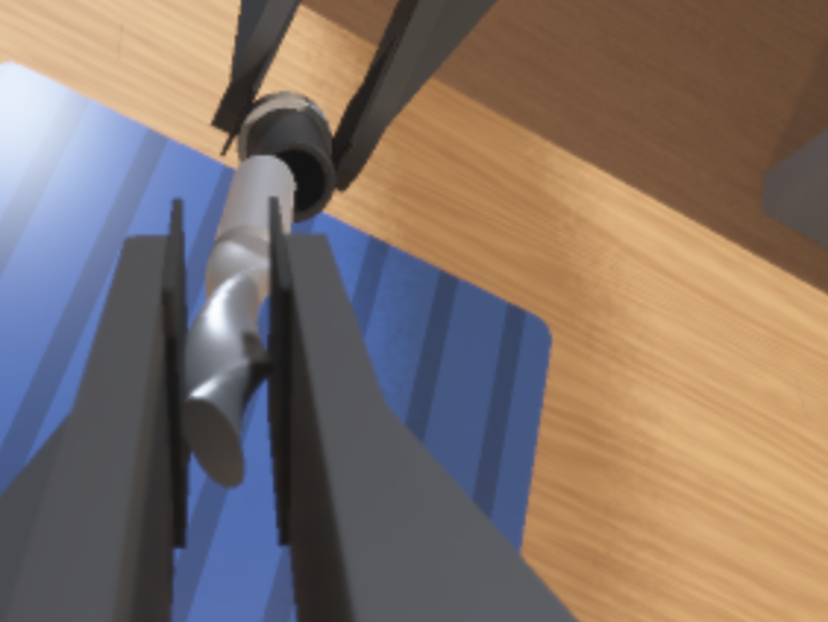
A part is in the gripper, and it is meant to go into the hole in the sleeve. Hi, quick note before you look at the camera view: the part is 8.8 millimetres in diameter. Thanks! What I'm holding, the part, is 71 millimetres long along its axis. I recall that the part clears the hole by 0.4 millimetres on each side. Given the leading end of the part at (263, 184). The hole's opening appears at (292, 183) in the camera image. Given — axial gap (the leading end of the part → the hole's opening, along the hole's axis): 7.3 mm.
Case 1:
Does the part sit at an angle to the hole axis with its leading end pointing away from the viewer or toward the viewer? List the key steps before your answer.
If it were straight, the part would be seen about 18° from end-on
It's seen about 16° from end-on
Its tail end leans 18 - 16 = 2° toward the viewer, so its leading end points away from the viewer
So: away
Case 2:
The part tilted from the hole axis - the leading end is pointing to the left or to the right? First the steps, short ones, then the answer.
Leading end at (263, 184)
50 mm back along its center line: (235, 330)
If it were straight, that would be at (283, 346)
The difference has a component of 44.4 px to the left
At about 10.37 px/mm, that's 44.4 / 10.37 = 4.3 mm
Its tail end leans asin(4.3 / 50) = 5° that way, so its leading end points to the right
So: right
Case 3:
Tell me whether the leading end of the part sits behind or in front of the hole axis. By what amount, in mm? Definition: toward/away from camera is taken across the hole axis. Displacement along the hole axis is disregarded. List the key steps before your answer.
Leading end at (263, 184), hole at (292, 183)
Gap along the axis ≈ 7.3 mm
Pushed straight in, it lands at (261, 168)
Its miss has a component of 19.2 px toward the viewer
Scale that way ≈ 6.58 px/mm
Offset = 19.2 / 6.58 = 2.9 mm
So: in front, 2.9 mm
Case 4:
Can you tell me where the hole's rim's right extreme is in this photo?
(324, 177)
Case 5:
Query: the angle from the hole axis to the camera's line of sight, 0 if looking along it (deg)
18°
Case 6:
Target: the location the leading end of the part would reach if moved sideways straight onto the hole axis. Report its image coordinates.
(295, 199)
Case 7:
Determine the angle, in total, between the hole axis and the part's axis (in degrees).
6°
